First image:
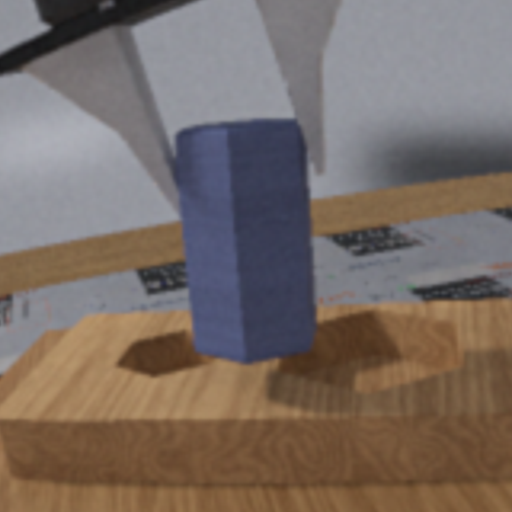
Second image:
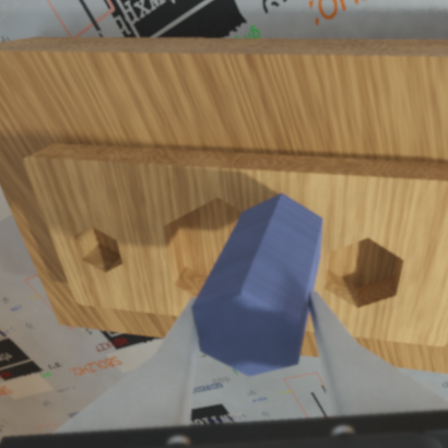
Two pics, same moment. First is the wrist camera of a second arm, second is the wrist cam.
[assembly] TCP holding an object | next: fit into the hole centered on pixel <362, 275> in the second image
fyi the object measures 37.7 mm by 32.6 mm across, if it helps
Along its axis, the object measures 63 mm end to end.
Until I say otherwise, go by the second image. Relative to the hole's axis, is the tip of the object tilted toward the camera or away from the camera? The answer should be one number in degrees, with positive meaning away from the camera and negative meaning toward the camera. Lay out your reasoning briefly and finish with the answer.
Tip at (282,233)
50 mm back along its center line: (254,312)
If it were straight, that would be at (256,306)
The difference has a component of 6.9 px away from the camera
At about 2.4 px/mm, that's 6.9 / 2.4 = 2.9 mm
Its back end leans asin(2.9 / 50) = 3° that way, so its tip points toward the camera
So: -3

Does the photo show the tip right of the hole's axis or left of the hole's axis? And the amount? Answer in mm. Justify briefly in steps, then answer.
Tip at (282,233), hole at (362,275)
Gap along the axis ≈ 13.2 mm
Pushed straight in, it lands at (287,219)
Its miss has a component of 83.1 px left
Scale that way ≈ 2.22 px/mm
Offset = 83.1 / 2.22 = 37.4 mm
So: Left, 37.4 mm

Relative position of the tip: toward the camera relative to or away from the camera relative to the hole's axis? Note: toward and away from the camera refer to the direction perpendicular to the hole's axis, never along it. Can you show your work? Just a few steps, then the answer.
The second image: tip at (282,233), hole at (362,275)
The first image: tip at (258,342), hole at (170,351)
Let g be the gap along the axis, d the offset away from the second image's camera, and s the offset to the right in the second image
s ≈ -37.4 mm
In the second image it looks -16.6 mm out along the axis: 0.54 g + 0.83 d + 0.15 s = -16.6
In the first image it looks -1.4 mm out along the axis: 0.92 g + 0.35 d + 0.16 s = -1.4
Solving: g = 13.3 mm, d = -21.9 mm
So: Toward
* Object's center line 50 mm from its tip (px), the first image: (244,169)
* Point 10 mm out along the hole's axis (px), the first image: (166,324)
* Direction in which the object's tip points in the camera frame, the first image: [0.04, 0.94, 0.35]
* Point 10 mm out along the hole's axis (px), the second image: (362,287)
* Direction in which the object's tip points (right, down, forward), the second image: [0.20, -0.64, 0.74]
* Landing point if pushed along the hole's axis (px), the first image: (262,383)

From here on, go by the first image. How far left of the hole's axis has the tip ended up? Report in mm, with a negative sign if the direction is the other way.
-27.3

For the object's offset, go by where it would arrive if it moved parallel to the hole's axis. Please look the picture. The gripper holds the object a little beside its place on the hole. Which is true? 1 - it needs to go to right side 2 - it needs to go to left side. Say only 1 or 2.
2
